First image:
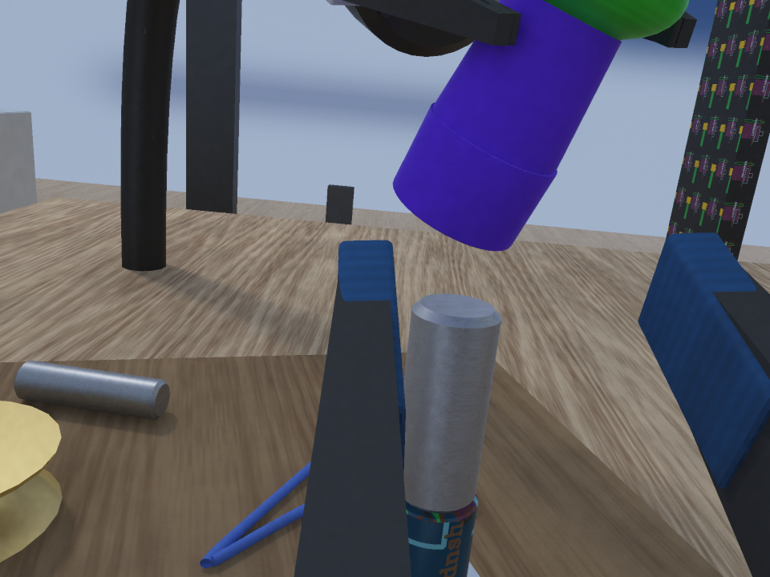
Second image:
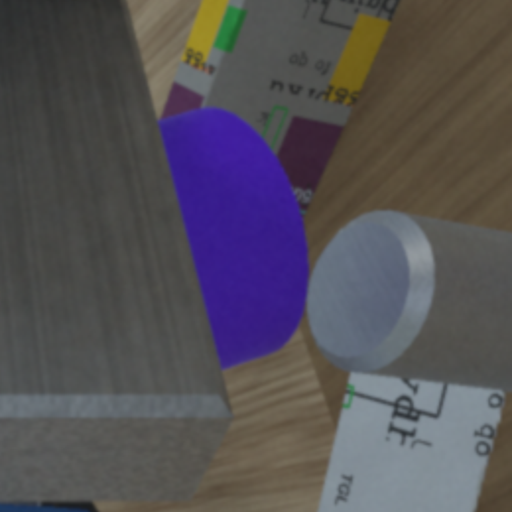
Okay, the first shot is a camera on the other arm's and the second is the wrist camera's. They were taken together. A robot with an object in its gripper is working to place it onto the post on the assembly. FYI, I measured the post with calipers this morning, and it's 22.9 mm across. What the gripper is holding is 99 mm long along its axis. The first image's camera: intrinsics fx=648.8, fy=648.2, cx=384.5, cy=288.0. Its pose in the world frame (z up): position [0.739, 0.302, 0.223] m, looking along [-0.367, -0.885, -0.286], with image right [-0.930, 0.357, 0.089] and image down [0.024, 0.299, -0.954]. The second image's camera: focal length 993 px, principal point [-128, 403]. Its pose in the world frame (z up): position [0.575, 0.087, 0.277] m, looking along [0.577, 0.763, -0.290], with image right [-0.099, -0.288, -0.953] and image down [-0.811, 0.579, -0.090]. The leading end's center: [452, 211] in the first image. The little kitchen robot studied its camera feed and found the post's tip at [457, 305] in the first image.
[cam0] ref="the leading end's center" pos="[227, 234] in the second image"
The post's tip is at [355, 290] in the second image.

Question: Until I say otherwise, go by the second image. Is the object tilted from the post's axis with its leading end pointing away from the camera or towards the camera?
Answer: Towards

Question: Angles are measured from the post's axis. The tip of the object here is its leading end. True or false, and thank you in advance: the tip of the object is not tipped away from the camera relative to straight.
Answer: True

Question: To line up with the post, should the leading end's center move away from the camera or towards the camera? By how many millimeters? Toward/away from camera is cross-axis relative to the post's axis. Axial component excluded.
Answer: 1.1 mm away

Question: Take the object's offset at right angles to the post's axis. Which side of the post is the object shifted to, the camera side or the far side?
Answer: The camera side, 1.1 mm.

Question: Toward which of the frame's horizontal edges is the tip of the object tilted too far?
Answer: Toward the top edge

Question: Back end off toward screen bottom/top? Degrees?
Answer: Toward screen bottom, 24°
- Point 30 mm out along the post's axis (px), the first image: [472, 186]
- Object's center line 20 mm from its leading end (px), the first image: [493, 140]
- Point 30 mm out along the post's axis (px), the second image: [169, 262]
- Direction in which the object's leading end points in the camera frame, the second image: [0.94, -0.30, 0.15]
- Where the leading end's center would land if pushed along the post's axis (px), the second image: [369, 257]
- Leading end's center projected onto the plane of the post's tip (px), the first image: [442, 300]

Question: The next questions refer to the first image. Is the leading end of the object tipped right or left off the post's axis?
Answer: Left

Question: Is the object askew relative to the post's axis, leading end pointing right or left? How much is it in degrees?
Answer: 22° left
